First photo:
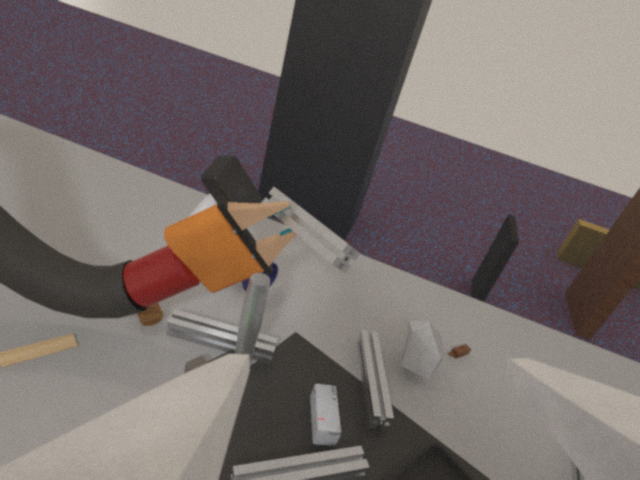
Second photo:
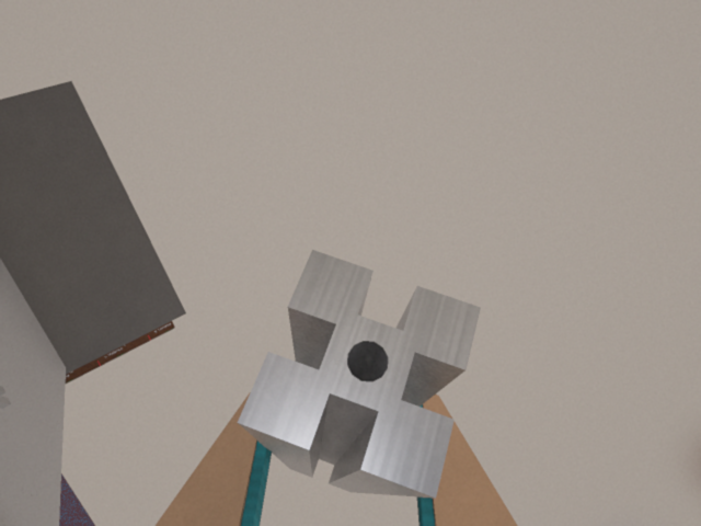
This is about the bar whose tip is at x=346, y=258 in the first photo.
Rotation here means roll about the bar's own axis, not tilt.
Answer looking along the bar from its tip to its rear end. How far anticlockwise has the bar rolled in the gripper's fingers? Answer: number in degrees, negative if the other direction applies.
+17.9
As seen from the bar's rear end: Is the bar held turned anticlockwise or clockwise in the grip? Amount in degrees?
17.9° clockwise
